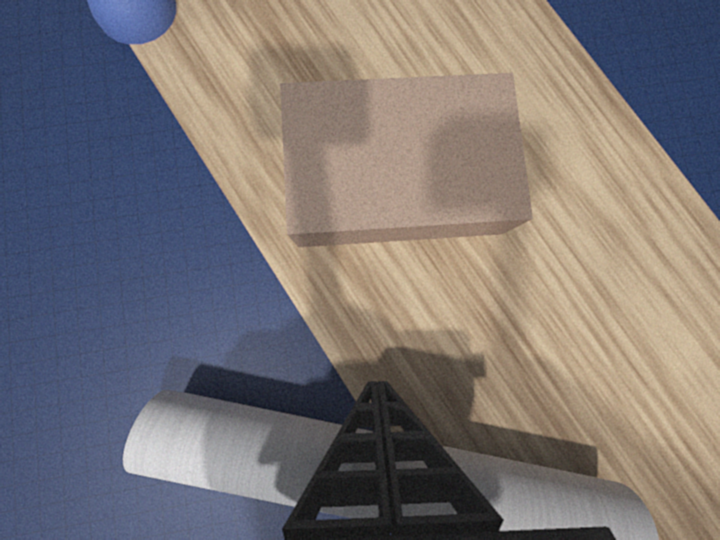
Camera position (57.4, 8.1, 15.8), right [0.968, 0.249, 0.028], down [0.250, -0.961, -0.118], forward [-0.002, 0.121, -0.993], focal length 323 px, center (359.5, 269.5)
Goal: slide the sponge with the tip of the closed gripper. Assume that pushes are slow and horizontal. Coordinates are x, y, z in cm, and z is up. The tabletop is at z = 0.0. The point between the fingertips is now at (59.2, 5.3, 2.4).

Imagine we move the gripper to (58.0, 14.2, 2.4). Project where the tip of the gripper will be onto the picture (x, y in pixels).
(400, 175)

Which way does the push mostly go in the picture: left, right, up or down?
up

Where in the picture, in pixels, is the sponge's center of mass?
(399, 165)

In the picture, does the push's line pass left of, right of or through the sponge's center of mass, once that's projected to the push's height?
Through it

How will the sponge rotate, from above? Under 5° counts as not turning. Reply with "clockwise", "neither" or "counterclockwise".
neither

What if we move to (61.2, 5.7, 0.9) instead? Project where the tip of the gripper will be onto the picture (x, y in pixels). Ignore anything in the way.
(420, 382)
